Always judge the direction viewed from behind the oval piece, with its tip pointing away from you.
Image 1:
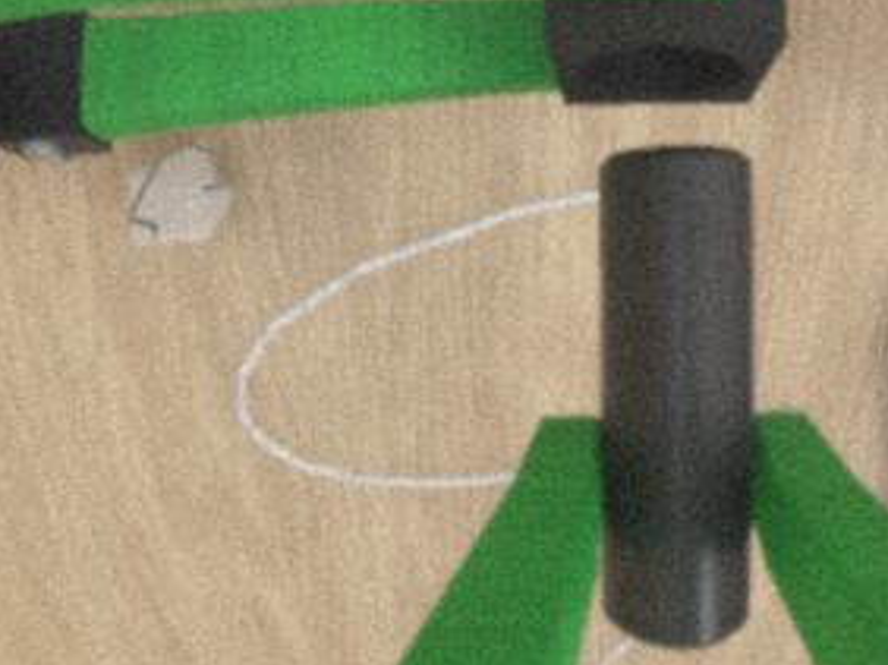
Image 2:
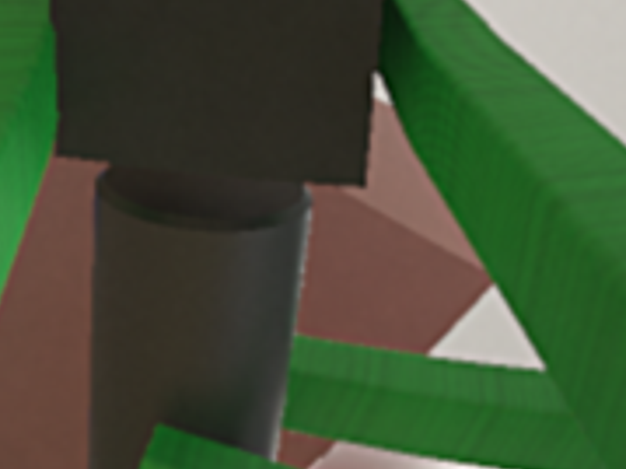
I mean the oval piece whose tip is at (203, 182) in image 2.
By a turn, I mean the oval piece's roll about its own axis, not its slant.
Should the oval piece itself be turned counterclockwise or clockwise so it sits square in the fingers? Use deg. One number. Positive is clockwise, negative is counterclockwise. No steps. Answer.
-5

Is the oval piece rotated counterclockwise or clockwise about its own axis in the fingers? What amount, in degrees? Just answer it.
5 degrees clockwise
